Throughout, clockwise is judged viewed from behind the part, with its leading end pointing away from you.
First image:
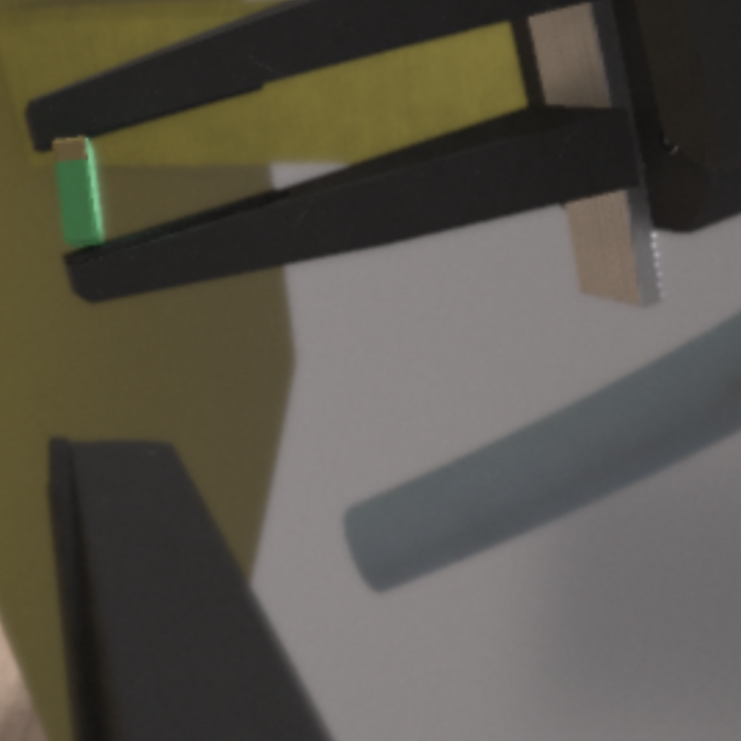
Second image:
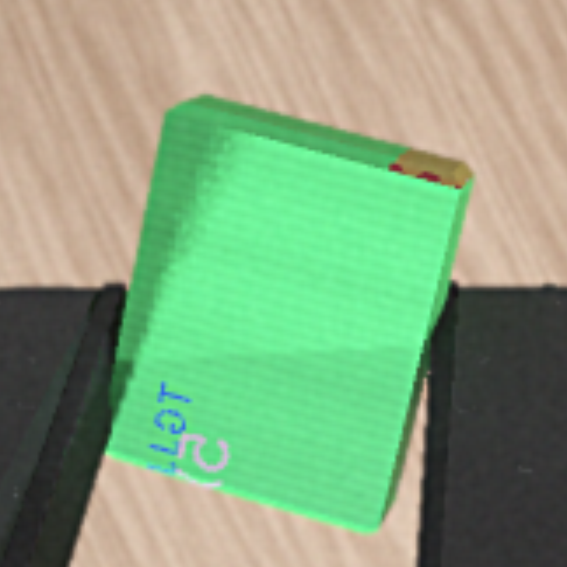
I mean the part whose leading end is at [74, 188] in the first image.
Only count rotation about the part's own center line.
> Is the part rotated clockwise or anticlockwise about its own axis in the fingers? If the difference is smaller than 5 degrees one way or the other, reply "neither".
Anticlockwise

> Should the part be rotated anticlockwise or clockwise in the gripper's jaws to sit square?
Clockwise
